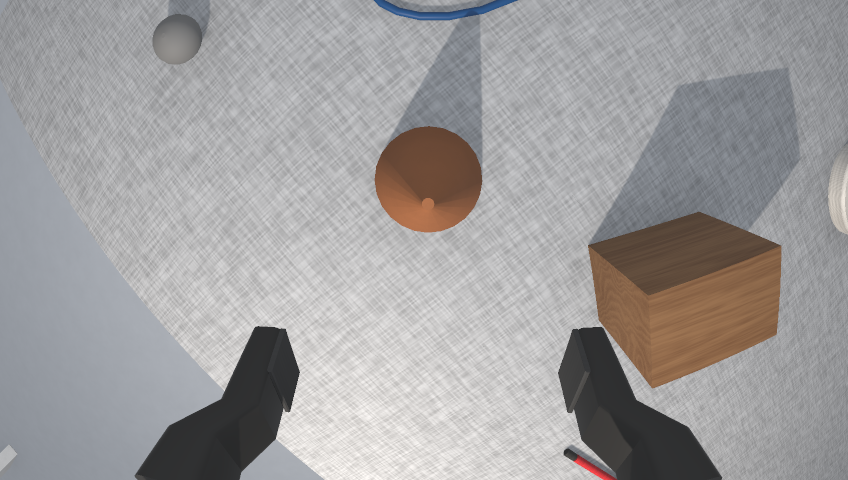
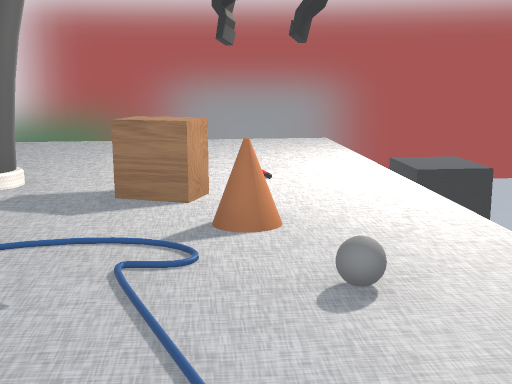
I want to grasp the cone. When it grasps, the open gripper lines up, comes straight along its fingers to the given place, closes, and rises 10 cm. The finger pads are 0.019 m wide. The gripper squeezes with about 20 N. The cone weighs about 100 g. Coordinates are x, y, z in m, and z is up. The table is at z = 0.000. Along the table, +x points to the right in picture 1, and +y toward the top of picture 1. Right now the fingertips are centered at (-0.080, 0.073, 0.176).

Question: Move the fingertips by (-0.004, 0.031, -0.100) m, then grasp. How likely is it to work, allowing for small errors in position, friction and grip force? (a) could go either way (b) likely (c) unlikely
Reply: a

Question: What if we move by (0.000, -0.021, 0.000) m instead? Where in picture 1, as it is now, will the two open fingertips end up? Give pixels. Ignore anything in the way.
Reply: (302, 411) and (554, 411)

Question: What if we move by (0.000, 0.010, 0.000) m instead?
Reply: (288, 317) and (569, 318)
